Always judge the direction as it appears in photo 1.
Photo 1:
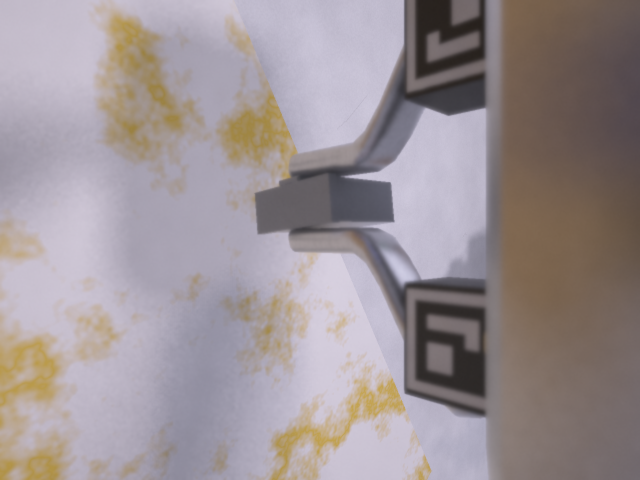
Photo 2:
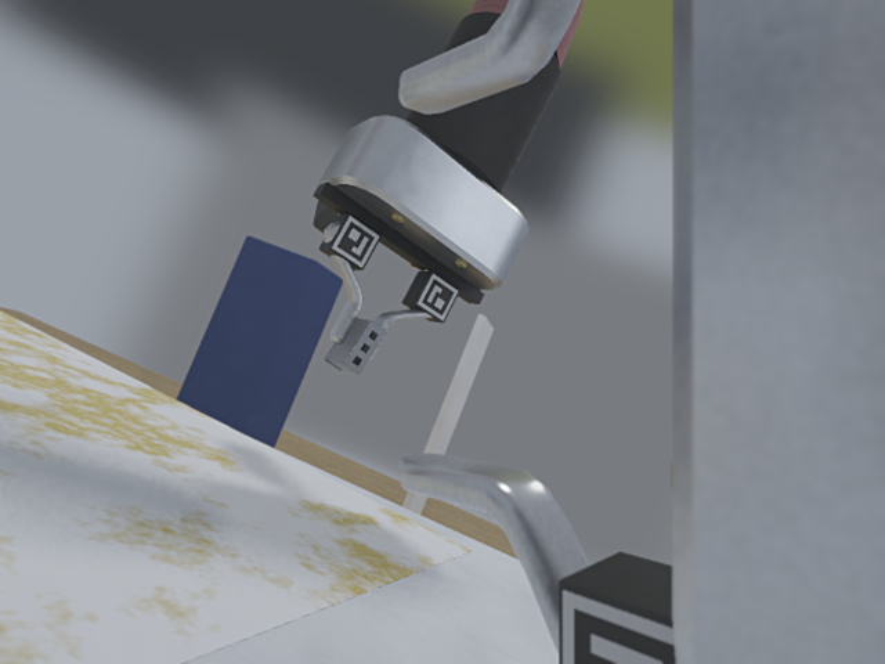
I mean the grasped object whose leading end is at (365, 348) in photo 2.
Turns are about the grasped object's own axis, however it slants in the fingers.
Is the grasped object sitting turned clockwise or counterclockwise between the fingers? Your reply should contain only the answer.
counterclockwise

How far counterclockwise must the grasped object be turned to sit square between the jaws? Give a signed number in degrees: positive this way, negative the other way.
-5
